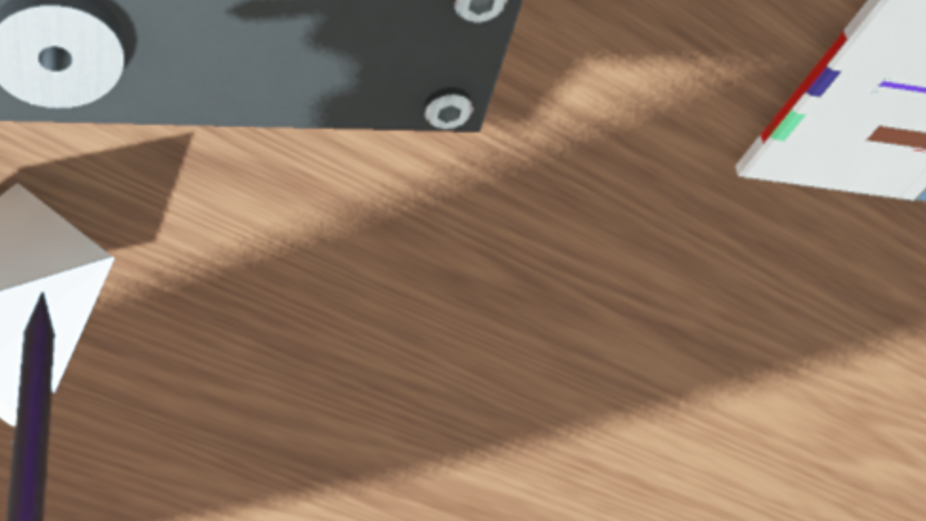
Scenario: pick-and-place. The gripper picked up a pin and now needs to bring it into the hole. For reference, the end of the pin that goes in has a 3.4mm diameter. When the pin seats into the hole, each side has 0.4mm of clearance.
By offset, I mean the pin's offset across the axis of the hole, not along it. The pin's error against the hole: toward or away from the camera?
Toward
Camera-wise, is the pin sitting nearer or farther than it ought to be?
nearer
